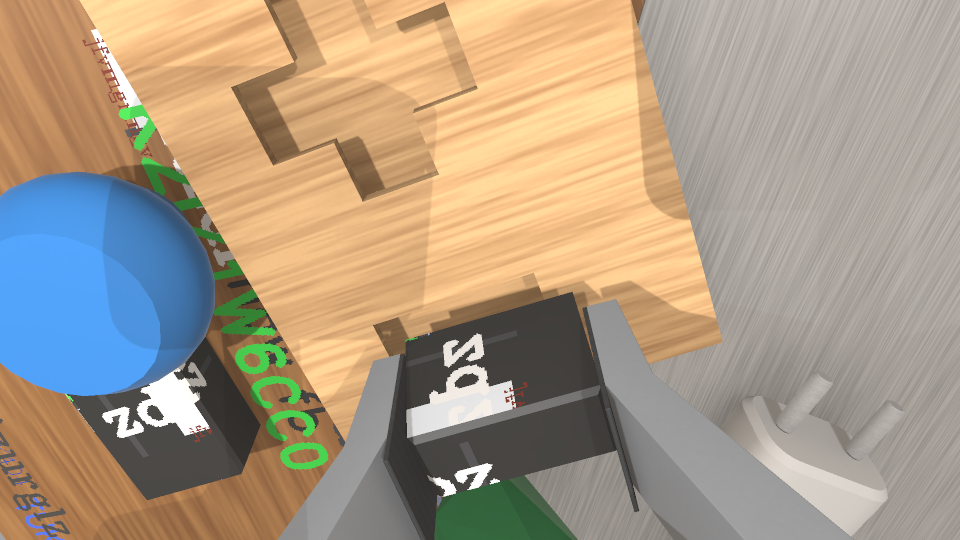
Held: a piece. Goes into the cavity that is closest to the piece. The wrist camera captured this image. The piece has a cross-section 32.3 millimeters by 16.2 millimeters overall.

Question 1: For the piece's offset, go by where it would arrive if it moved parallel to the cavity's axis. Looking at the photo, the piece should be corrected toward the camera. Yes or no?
No

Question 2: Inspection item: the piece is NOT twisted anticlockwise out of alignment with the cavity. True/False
True

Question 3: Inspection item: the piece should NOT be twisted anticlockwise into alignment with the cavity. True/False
False

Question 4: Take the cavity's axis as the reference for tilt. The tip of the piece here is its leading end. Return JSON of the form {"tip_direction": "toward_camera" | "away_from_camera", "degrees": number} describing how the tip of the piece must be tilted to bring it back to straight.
{"tip_direction": "away_from_camera", "degrees": 7}

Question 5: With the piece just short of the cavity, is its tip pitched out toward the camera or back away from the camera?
Out toward the camera

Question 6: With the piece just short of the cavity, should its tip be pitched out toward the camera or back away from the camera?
Back away from the camera

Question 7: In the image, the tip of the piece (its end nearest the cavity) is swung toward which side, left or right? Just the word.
left

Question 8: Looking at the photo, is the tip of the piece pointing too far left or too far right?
It's pointing too far left.

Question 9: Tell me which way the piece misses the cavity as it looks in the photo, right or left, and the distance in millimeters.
Right, 6.1 millimeters

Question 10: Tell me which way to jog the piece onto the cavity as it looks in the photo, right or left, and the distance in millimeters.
Left, 6.1 millimeters

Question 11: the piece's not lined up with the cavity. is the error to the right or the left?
to the right
